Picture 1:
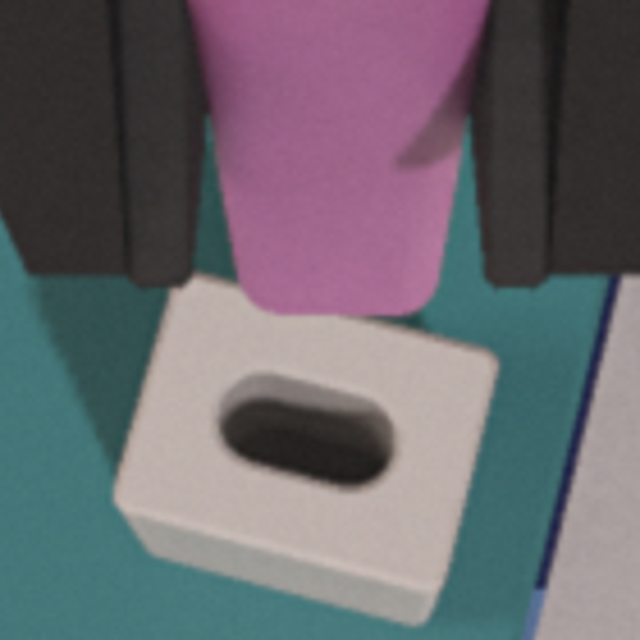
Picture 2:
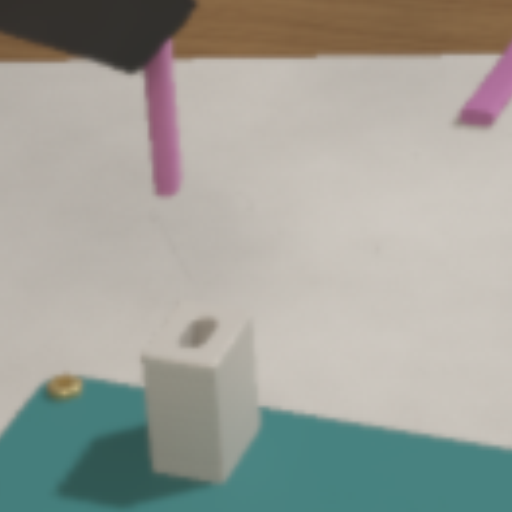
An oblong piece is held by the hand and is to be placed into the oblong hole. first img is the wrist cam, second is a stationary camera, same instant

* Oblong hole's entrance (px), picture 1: [306, 428]
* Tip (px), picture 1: [338, 269]
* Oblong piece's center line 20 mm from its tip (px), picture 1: [338, 145]
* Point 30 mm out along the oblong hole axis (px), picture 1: [297, 312]
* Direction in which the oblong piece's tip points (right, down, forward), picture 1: [0.00, 0.27, 0.96]
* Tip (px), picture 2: [168, 184]
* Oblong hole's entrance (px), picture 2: [196, 331]
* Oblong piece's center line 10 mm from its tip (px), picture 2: [163, 125]
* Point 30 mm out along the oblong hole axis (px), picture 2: [182, 162]
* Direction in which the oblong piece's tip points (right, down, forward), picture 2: [0.06, 0.85, 0.53]
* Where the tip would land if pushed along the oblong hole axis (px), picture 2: [181, 326]
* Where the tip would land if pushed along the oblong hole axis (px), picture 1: [338, 375]
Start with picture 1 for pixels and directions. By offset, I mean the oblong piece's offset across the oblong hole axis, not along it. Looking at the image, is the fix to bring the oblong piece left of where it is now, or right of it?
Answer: The fix is to bring it left.
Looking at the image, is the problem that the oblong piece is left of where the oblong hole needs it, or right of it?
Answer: It's right of it.
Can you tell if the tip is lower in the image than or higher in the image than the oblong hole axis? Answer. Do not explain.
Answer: Higher
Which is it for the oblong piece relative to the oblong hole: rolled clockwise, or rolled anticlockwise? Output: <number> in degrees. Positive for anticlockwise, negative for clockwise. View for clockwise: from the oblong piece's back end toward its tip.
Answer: 15
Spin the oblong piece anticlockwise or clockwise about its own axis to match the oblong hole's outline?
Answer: Clockwise
